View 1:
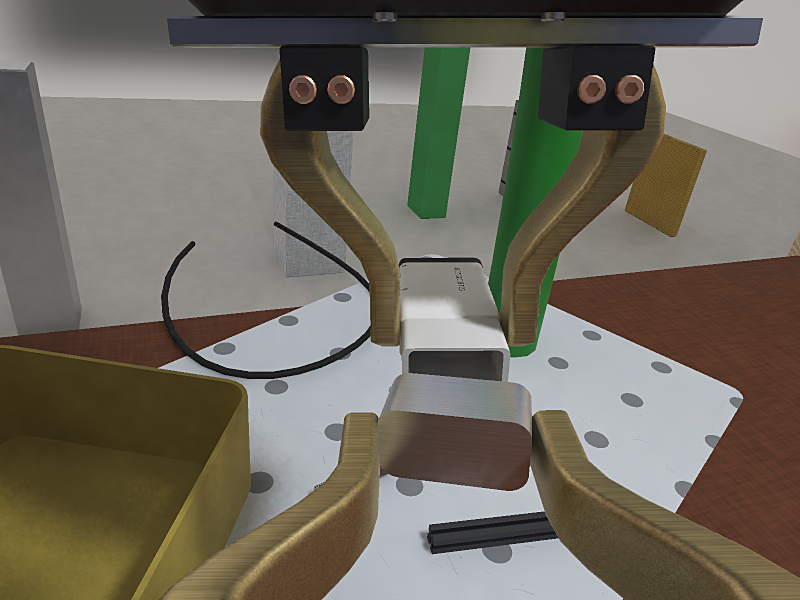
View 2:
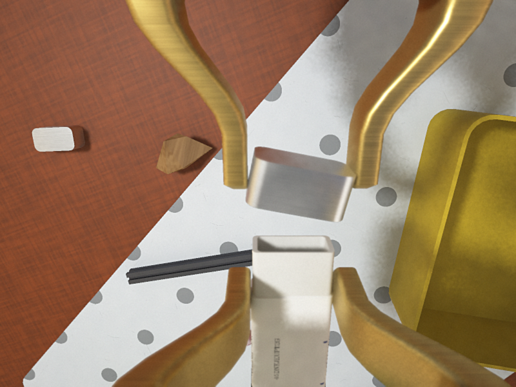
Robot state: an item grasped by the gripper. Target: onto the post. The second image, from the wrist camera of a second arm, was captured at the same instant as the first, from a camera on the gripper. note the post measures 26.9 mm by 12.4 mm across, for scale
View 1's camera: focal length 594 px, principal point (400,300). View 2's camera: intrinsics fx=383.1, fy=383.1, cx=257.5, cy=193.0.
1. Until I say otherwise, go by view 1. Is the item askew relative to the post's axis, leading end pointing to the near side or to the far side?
far side
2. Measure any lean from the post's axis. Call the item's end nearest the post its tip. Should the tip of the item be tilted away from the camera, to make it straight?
No
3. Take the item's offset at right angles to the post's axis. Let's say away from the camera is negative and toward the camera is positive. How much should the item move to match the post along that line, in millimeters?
+2.8 mm
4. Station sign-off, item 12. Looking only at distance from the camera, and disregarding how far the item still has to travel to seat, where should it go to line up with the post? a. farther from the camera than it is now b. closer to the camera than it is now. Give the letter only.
b
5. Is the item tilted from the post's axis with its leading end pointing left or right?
right
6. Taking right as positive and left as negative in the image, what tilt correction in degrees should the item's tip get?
-11°
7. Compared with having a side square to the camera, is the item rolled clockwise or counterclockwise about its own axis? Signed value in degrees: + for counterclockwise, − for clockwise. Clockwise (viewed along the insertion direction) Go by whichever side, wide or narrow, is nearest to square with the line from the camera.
7
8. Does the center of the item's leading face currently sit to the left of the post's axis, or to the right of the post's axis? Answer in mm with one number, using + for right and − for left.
-0.5
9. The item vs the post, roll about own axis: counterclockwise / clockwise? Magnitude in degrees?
1° counterclockwise
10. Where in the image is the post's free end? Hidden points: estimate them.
(455,369)
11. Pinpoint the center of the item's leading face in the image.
(459,409)
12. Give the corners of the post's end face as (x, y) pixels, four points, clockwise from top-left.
(402,348), (510,348), (507,390), (402,390)
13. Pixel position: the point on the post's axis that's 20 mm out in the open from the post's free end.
(463,416)
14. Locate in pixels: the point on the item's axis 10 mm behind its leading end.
(455,435)
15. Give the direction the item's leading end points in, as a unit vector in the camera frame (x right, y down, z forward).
[0.19, -0.40, 0.90]
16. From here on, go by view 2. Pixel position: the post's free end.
(292,243)
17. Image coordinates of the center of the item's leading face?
(292,204)
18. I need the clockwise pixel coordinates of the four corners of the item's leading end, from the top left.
(245,187), (334,203), (345,224), (244,206)
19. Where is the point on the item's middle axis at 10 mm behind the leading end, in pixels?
(299,176)
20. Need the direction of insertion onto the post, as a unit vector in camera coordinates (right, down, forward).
[0.00, 0.93, 0.36]
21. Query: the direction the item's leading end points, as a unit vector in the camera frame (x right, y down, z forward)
[-0.20, 0.92, 0.35]
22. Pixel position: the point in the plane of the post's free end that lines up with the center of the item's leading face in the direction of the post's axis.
(291,239)
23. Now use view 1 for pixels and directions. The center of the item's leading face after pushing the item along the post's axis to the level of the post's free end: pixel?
(455,379)
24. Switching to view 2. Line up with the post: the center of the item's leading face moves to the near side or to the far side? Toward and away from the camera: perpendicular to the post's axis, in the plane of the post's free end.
near side
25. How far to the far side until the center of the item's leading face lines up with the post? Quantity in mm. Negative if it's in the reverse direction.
-2.8
